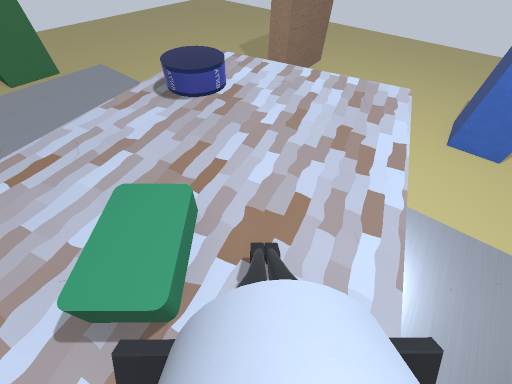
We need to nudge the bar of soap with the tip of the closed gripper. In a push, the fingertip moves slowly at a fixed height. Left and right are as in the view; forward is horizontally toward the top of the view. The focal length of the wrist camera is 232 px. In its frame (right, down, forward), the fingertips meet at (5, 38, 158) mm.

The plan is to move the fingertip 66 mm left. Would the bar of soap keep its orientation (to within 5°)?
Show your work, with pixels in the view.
The push goes from (264, 247) to (166, 246).
In the view, it goes mostly left.
The center of mass is at (143, 244).
The push's line passes through the center of mass.
Pushing left, through the center of mass, slides it with almost no turn.
Answer: Yes.
